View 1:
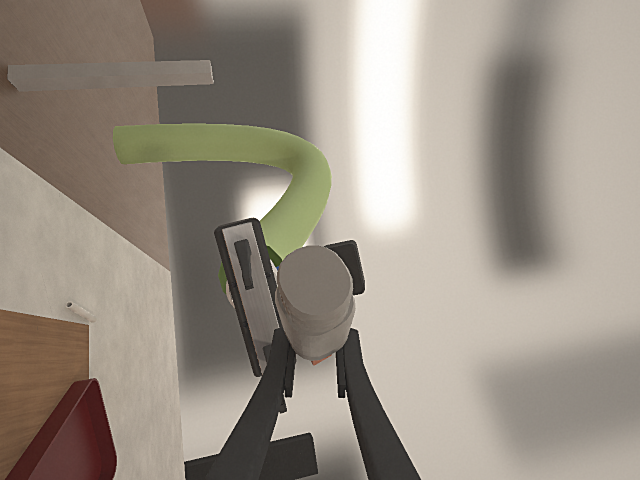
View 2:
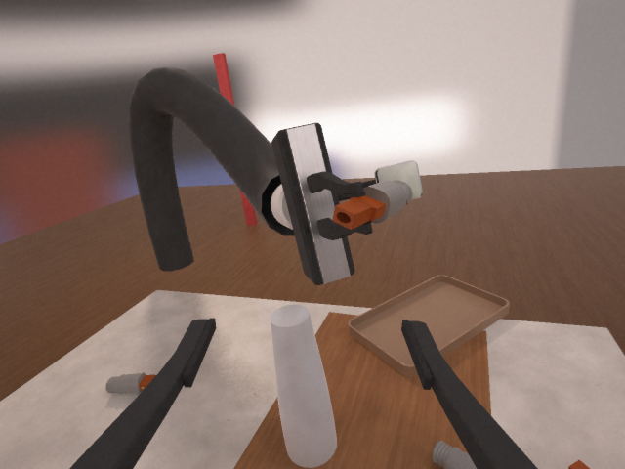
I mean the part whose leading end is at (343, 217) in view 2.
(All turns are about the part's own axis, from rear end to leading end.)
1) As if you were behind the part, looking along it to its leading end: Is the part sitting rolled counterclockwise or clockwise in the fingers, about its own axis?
Counterclockwise
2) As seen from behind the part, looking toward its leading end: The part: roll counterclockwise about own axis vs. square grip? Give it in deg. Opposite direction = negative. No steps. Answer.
29.9
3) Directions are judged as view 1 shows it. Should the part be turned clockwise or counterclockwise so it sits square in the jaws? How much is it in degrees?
Clockwise, 29.9°
